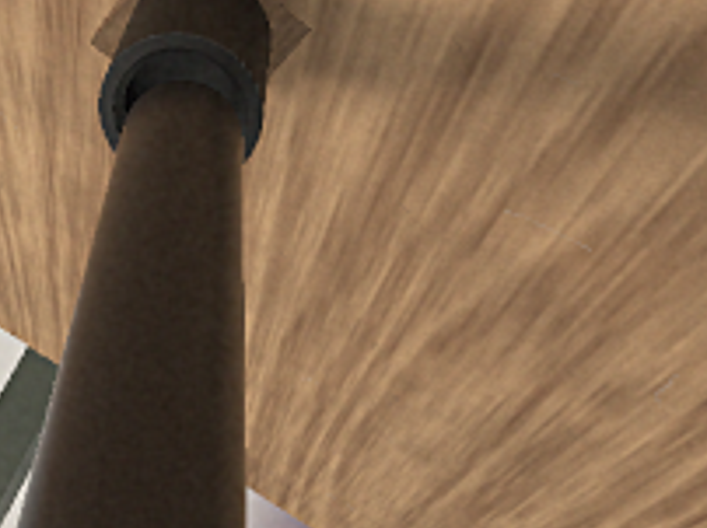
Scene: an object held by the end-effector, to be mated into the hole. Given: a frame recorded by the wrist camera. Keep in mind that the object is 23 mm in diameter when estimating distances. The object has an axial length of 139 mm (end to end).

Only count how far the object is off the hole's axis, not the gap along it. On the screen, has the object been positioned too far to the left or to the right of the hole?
It has been positioned too far to the right.
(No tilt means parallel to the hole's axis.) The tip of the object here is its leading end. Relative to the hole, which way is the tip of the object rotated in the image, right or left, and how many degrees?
Left, 3 degrees
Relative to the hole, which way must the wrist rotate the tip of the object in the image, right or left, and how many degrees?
Right, 3 degrees
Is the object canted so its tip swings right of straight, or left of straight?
Left
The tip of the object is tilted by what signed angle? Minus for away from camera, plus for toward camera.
-8°
